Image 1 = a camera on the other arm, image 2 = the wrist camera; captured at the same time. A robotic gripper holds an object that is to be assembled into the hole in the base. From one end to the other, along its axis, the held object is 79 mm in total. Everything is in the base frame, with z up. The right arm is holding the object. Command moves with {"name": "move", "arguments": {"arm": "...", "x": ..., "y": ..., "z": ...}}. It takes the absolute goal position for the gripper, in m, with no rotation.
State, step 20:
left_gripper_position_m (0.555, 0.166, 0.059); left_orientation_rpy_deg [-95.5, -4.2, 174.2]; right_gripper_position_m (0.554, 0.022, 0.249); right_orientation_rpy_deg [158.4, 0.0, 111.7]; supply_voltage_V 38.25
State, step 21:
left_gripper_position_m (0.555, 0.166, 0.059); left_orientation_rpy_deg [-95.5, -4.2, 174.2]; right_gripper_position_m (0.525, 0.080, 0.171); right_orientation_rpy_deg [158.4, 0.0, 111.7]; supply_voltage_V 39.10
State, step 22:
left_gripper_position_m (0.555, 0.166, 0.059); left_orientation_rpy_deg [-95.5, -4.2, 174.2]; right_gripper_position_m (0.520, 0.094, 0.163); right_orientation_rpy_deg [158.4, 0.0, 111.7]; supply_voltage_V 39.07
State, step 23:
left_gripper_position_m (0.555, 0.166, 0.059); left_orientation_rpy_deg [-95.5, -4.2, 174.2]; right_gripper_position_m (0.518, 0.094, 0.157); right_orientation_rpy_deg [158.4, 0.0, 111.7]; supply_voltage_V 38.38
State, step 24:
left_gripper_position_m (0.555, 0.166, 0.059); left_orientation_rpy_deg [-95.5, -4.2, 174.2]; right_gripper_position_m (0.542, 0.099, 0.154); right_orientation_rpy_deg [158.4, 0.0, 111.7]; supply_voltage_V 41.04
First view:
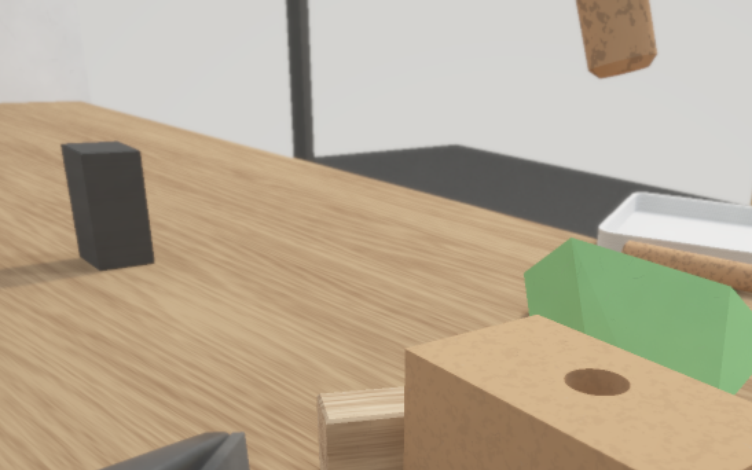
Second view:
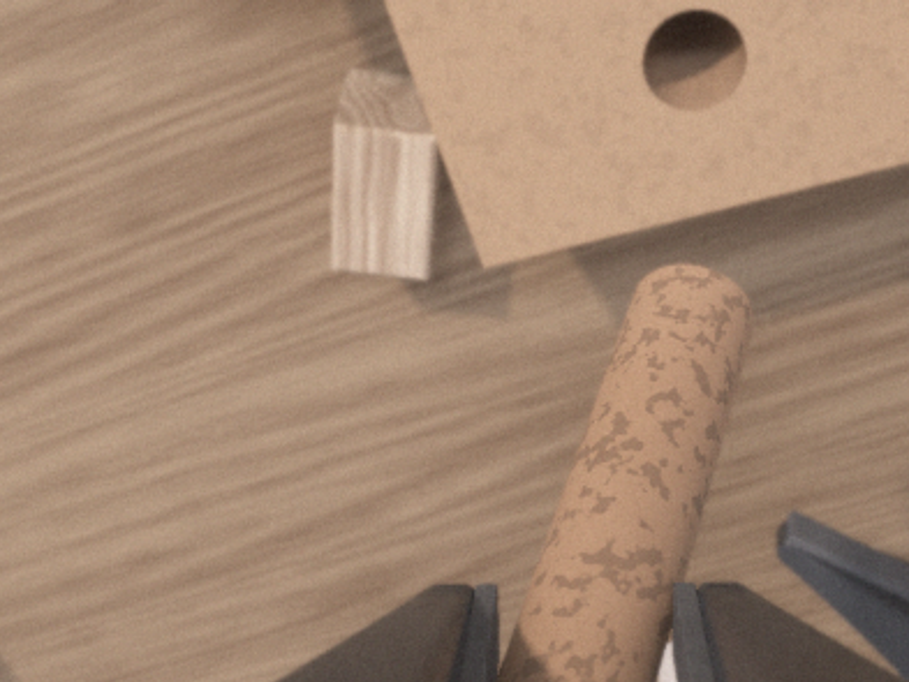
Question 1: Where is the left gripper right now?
(0.555, 0.166, 0.059)
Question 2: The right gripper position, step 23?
(0.518, 0.094, 0.157)
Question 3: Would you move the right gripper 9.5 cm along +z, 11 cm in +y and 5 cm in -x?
{"name": "move", "arguments": {"arm": "right", "x": 0.492, "y": 0.209, "z": 0.249}}
